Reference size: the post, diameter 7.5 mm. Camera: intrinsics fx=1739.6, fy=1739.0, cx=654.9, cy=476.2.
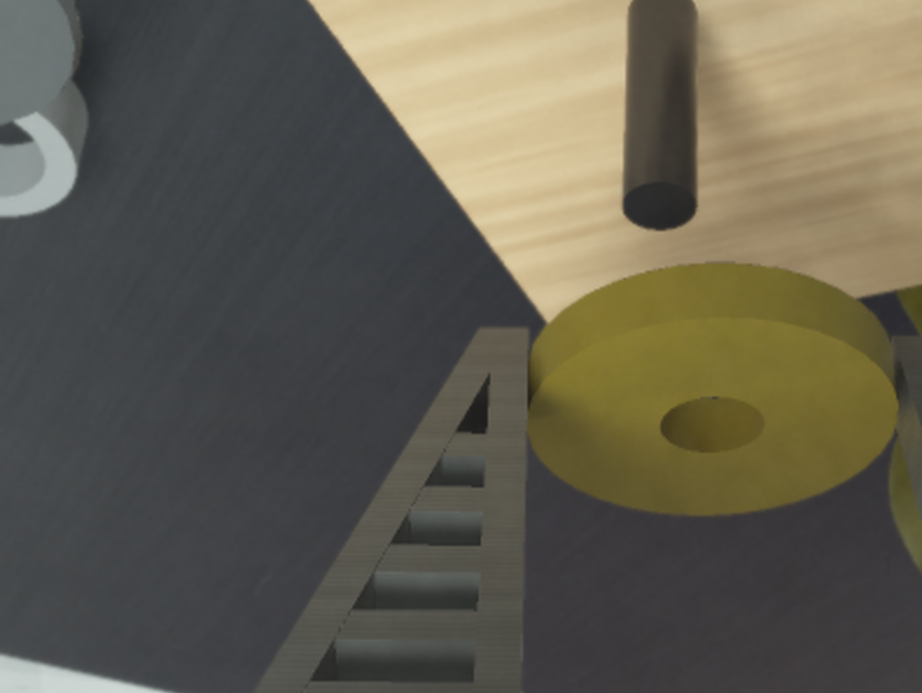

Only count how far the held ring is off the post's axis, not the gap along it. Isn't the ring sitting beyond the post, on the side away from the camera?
Yes

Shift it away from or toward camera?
Toward

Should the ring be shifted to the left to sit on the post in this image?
Yes

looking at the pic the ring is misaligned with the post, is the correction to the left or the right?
to the left

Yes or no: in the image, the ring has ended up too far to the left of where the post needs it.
No

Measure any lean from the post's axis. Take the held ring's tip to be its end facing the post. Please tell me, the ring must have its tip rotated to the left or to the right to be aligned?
To the right.

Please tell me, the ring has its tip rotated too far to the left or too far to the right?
Too far to the left.

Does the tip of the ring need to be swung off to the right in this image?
Yes.
